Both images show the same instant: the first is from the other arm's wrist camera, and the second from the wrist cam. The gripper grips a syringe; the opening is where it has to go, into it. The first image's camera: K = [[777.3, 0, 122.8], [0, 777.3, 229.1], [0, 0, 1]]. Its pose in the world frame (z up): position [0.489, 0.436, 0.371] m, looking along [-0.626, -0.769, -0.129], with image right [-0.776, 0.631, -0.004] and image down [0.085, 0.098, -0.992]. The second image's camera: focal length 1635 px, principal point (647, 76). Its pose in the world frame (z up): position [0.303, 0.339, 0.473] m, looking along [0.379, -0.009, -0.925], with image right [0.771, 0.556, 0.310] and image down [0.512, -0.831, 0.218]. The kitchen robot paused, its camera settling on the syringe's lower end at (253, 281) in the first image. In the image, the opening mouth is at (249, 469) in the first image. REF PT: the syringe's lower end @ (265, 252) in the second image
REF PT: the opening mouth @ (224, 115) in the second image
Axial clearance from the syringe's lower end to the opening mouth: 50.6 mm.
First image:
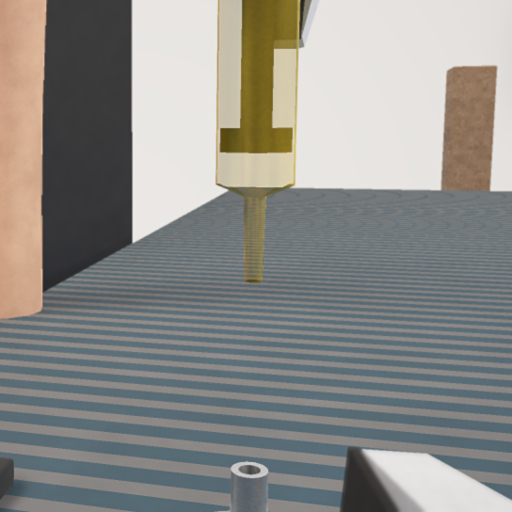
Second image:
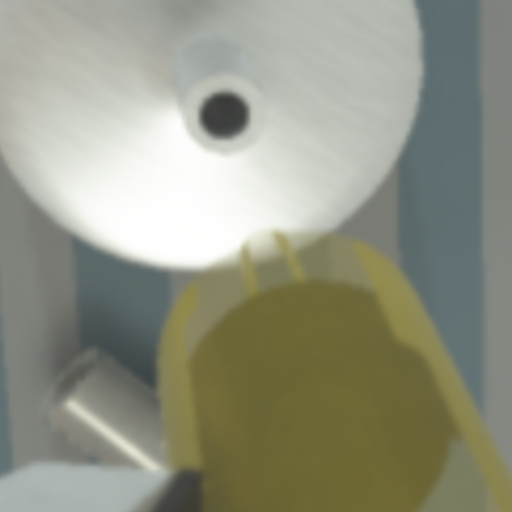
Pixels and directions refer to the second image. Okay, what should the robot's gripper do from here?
It's lined up and straight, so guide it straight in.
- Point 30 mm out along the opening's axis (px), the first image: (251, 359)
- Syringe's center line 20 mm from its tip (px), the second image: (289, 334)
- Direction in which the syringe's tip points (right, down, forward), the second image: [-0.31, -0.22, 0.93]
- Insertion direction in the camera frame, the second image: [-0.31, -0.22, 0.93]
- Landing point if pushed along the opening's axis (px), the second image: (224, 114)
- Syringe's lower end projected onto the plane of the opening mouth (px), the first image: (249, 469)
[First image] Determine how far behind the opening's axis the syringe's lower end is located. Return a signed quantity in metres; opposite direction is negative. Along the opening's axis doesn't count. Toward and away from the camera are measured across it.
0.0000
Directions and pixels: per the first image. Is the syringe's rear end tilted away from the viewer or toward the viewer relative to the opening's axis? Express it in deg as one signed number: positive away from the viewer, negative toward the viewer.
0
